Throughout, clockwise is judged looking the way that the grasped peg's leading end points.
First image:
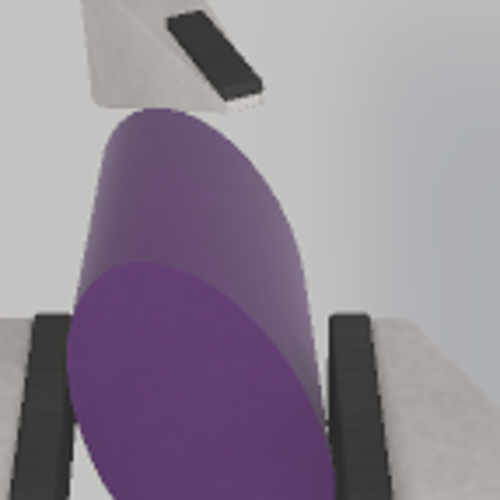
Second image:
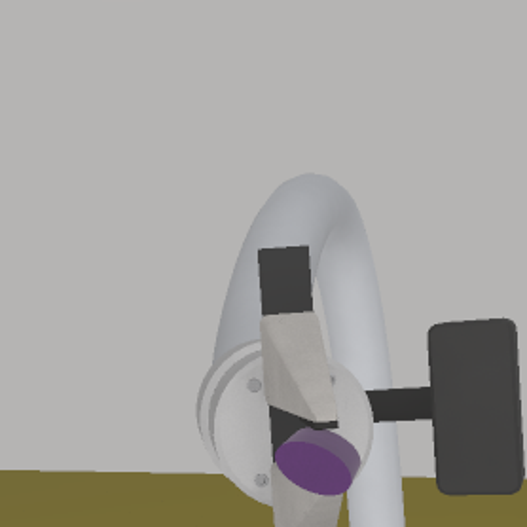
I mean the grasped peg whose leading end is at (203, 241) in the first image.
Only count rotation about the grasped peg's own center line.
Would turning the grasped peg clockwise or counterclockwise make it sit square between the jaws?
clockwise
